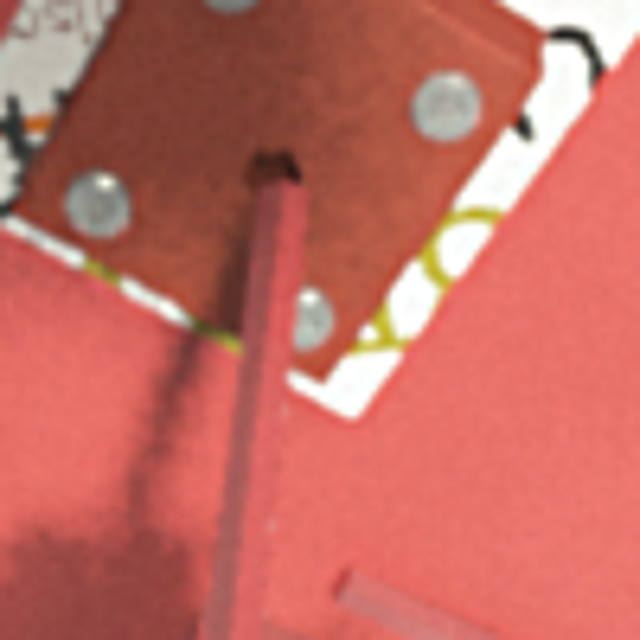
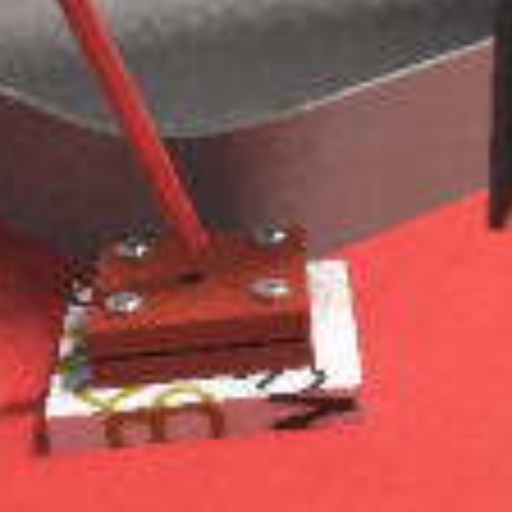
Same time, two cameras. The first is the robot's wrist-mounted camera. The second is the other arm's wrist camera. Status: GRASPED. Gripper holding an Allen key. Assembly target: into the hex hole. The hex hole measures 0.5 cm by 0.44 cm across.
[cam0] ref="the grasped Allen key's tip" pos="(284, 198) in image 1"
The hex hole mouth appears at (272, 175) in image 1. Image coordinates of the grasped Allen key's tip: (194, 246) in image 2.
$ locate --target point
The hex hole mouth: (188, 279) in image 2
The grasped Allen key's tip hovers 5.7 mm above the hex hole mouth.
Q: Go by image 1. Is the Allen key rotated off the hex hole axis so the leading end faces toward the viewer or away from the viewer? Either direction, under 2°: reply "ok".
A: Toward

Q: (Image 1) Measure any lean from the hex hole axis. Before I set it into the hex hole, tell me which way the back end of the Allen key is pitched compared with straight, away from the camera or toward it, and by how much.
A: Away from the camera by 17.5°

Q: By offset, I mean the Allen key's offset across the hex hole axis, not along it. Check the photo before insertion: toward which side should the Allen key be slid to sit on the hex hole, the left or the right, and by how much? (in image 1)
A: The left, 1 mm

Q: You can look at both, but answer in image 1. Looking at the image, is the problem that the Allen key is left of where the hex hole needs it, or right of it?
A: It's right of it.
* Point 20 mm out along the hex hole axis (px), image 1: (251, 303)
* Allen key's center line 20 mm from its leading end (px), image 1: (261, 398)
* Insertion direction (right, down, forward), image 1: [0.09, -0.68, 0.72]
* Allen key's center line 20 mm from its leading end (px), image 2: (141, 137)
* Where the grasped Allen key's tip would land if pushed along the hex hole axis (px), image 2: (198, 280)
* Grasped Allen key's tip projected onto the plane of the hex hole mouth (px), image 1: (289, 164)

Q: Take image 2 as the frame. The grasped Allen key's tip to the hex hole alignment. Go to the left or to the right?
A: Left

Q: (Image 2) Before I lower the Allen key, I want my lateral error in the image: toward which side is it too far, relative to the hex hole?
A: The right.
